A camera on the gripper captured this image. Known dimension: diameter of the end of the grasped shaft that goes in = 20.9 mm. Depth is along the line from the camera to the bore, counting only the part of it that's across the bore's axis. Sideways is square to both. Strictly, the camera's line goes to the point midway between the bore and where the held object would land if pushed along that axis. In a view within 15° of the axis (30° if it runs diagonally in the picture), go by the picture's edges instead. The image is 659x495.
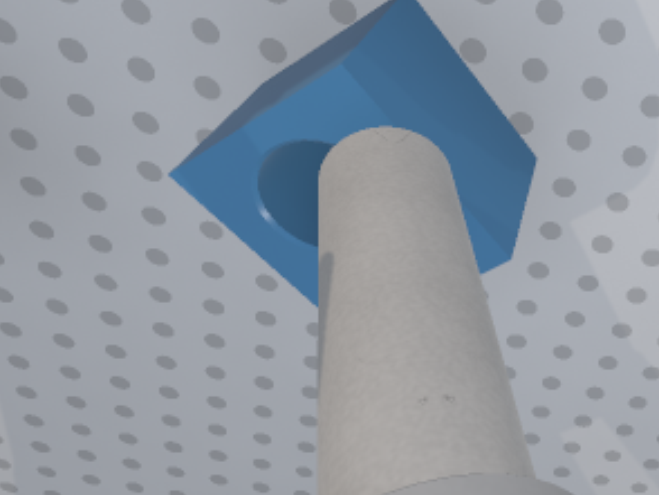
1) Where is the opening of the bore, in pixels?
[324, 201]
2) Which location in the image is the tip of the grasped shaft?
[387, 184]
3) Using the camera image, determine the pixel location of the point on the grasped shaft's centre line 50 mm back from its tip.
[417, 403]
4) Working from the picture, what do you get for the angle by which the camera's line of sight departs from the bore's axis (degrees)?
40°
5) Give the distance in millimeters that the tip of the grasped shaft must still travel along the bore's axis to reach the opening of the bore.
9 mm
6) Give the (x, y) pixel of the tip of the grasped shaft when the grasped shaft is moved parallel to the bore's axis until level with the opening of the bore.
[402, 158]
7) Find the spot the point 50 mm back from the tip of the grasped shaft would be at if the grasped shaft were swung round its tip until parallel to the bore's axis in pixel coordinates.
[255, 422]
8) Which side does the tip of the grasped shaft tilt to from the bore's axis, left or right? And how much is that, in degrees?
Left, 16°
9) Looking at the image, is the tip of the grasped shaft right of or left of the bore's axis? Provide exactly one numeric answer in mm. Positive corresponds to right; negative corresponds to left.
+7
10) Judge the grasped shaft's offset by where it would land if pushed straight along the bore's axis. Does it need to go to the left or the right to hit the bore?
left
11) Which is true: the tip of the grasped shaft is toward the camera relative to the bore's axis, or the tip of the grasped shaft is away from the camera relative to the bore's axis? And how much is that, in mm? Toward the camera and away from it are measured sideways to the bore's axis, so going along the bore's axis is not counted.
Toward, 17 mm
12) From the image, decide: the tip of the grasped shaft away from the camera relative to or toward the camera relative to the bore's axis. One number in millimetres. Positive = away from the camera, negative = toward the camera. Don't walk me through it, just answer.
-17
